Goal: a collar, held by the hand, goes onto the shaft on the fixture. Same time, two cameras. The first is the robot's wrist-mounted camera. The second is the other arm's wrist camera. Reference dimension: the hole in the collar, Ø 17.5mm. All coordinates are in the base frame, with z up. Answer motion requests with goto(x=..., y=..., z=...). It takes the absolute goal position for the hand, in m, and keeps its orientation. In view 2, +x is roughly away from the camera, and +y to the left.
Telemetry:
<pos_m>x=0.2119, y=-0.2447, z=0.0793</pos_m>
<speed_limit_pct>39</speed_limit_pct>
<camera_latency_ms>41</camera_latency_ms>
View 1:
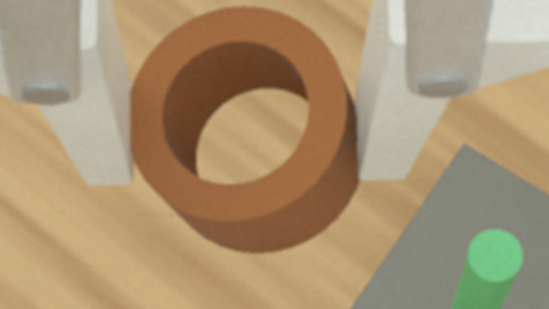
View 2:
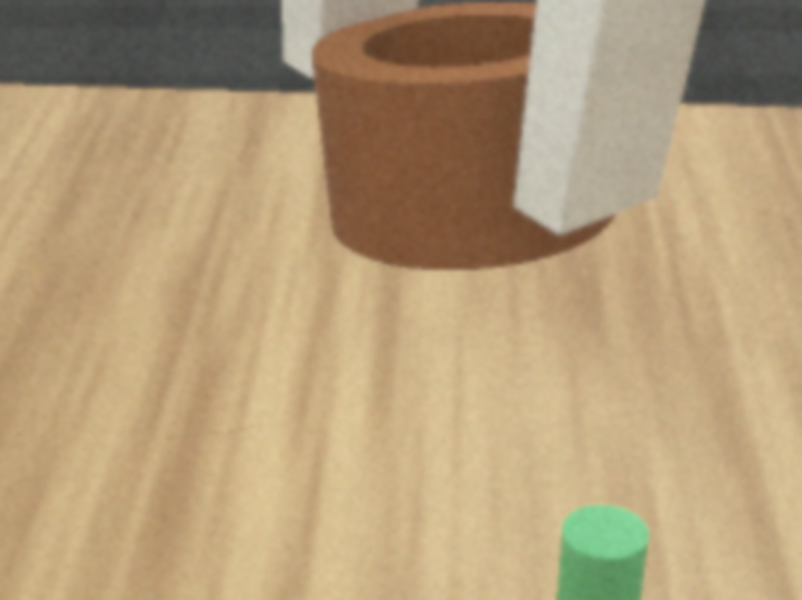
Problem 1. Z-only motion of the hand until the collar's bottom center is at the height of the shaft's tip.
goto(x=0.2119, y=-0.2447, z=0.0662)
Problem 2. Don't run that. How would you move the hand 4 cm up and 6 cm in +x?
goto(x=0.2719, y=-0.2447, z=0.1193)
